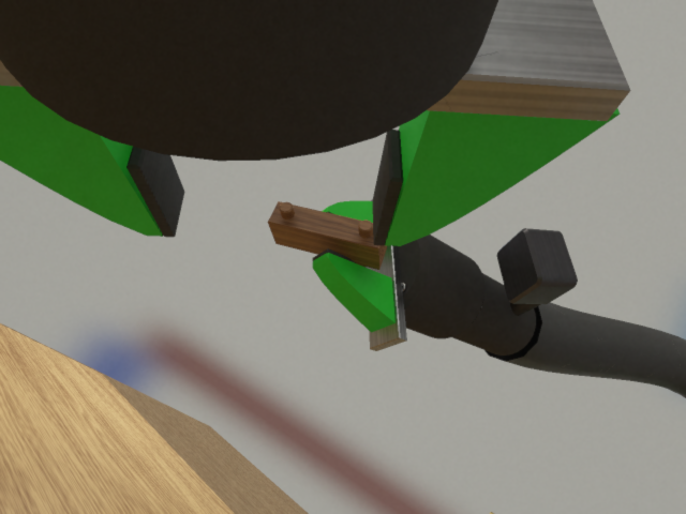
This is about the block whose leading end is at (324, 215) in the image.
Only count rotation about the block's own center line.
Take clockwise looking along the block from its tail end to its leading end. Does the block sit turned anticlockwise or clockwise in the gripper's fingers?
anticlockwise
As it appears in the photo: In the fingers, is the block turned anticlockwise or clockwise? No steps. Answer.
clockwise
